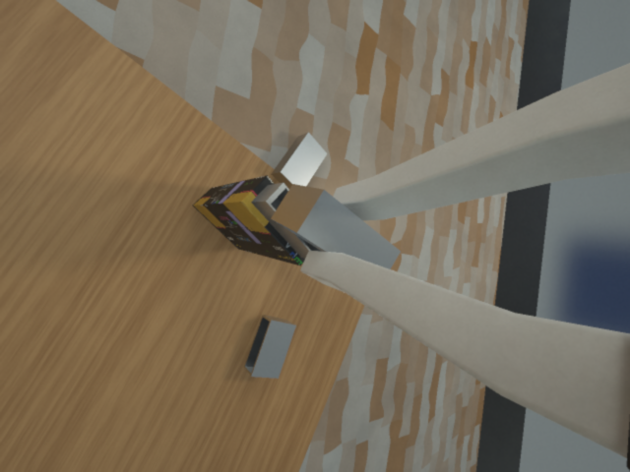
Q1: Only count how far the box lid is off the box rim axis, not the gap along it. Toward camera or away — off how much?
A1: 1.7 mm away from the camera.

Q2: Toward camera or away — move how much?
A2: 1.7 mm toward the camera.

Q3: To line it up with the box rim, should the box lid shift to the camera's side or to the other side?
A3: the camera's side

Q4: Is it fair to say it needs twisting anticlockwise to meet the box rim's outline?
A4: No

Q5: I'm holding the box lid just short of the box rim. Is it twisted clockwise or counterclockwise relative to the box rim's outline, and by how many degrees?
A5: Counterclockwise, 15 degrees.

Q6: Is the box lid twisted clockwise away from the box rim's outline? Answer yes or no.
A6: No

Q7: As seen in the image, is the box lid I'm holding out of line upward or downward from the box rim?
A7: downward

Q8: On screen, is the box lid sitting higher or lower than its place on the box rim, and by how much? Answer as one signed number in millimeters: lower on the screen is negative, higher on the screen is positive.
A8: -1.6 mm

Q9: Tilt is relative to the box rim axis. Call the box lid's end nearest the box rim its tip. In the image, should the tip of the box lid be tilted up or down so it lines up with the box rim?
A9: down

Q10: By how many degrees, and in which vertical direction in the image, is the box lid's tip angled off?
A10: 10° up

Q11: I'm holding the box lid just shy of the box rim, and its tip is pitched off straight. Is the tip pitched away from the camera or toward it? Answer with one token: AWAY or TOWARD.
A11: AWAY

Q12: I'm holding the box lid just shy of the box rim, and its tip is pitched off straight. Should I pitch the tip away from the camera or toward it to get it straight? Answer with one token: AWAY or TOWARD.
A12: TOWARD

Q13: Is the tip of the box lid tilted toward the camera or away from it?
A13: away
